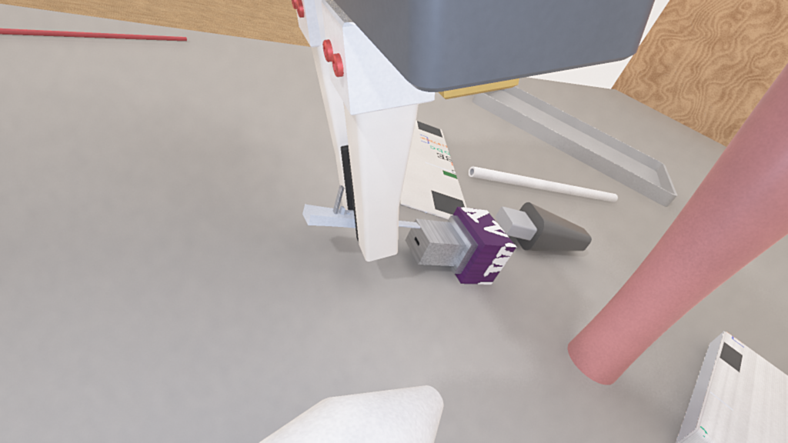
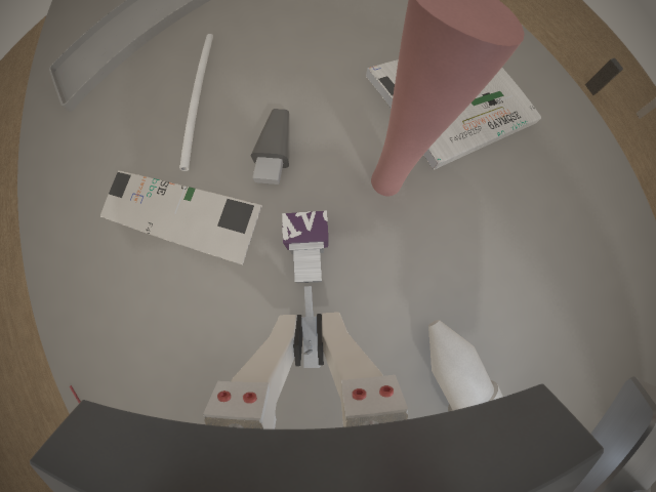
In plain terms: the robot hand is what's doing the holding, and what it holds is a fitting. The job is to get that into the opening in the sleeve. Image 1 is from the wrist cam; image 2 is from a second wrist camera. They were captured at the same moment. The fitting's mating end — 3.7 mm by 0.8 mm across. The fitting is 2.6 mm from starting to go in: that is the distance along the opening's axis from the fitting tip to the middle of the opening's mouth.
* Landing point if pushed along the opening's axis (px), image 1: [424, 226]
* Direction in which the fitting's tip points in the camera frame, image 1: [0.87, 0.09, 0.49]
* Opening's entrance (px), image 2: [308, 282]
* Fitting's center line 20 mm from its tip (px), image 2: [310, 327]

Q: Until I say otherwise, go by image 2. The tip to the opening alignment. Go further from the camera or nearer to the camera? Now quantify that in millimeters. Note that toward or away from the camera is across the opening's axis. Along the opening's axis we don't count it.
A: Further, 6.8 mm

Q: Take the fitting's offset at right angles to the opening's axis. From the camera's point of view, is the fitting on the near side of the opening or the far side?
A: The near side.
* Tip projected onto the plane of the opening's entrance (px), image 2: [307, 281]
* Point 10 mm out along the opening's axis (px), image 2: [309, 301]
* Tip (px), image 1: [418, 225]
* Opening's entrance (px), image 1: [417, 241]

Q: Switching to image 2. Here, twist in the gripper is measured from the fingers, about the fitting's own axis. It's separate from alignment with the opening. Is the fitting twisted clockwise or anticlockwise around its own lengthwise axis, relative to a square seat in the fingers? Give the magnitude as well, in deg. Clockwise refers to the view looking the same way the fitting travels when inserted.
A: Hard to tell from this view: probably between 14° clockwise and 16° anticlockwise. I'd look again from closer, or from another side.

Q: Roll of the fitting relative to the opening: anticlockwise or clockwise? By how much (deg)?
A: Hard to tell from this view: probably between 2° anticlockwise and 31° anticlockwise. I'd look again from closer, or from another side.
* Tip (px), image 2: [307, 286]
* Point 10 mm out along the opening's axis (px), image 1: [392, 239]

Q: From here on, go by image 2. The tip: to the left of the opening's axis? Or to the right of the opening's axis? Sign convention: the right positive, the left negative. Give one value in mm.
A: -0.6

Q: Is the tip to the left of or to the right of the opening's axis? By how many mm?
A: Left, 0.6 mm

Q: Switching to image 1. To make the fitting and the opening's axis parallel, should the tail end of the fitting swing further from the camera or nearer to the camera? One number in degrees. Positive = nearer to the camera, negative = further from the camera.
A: 0

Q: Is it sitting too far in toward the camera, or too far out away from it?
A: Too far in toward the camera
